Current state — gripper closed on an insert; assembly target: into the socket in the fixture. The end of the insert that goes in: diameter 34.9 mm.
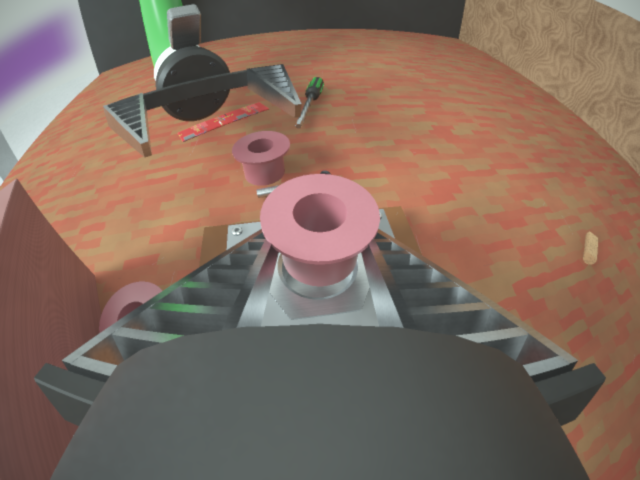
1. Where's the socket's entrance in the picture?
(317, 263)
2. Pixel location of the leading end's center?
(320, 253)
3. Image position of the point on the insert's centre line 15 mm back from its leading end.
(320, 232)
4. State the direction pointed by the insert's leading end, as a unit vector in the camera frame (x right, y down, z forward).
[0.00, 0.63, 0.78]
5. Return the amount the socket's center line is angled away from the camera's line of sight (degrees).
34
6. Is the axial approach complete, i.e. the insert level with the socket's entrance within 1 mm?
No
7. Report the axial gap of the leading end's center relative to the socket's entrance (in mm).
7.9
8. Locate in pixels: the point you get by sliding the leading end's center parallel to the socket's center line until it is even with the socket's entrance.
(320, 263)
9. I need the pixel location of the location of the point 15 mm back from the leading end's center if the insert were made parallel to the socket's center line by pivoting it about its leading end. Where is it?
(320, 232)
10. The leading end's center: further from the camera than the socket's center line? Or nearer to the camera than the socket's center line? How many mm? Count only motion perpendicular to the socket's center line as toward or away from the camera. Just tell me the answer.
0.0 mm
